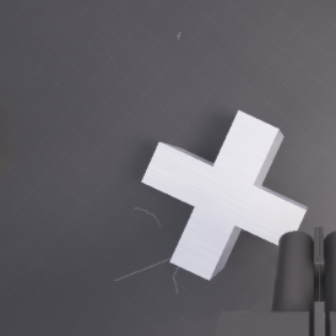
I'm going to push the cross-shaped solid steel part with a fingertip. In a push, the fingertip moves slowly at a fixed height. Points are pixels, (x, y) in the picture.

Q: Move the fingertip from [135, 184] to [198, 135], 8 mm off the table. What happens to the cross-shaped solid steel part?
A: It slides, and turns clockwise by about 40° (seen from above).
